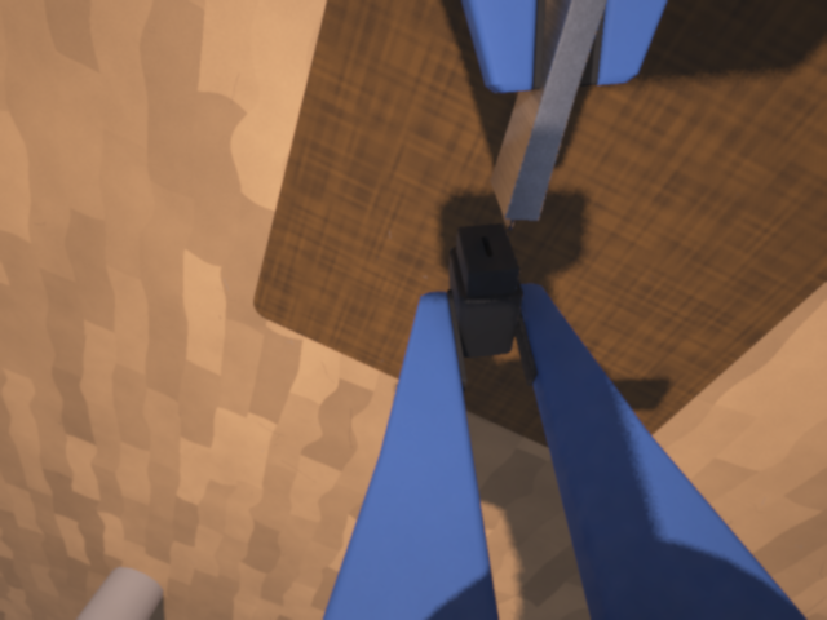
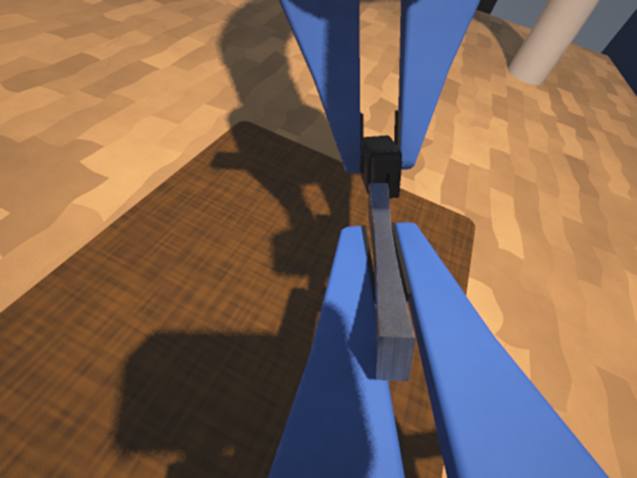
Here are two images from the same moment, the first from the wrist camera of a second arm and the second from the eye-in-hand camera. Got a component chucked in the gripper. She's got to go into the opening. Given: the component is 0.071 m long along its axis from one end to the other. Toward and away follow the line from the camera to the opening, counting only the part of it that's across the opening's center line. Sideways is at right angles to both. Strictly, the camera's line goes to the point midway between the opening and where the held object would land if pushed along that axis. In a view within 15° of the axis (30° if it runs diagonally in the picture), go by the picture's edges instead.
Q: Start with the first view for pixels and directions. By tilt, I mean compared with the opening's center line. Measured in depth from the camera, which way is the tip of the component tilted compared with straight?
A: Toward the camera
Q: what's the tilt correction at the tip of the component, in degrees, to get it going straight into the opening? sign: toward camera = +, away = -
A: -2.1°
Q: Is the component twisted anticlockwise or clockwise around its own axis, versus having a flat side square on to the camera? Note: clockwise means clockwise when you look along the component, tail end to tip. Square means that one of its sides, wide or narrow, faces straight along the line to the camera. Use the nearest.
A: anticlockwise
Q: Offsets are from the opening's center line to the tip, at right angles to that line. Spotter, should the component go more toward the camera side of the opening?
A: Yes
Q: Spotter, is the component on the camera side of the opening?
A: No
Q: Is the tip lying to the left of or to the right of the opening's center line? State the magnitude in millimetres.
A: right, 3 mm
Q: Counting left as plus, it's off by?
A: -3 mm
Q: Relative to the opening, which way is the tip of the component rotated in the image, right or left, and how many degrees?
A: Left, 7.7 degrees
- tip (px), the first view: (506, 221)
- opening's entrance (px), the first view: (487, 246)
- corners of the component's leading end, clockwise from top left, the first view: (501, 212), (505, 212), (512, 230), (507, 230)
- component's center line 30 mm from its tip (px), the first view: (557, 56)
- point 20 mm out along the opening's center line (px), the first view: (497, 152)
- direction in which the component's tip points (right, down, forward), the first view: [-0.10, 0.68, 0.72]
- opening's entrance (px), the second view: (387, 180)
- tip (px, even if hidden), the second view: (377, 194)
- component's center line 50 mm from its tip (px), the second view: (386, 287)
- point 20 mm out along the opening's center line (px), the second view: (401, 207)
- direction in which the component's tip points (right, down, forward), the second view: [0.10, -0.56, 0.82]
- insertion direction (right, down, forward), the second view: [-0.04, -0.56, 0.83]
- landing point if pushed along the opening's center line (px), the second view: (375, 190)
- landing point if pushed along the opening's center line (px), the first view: (504, 234)
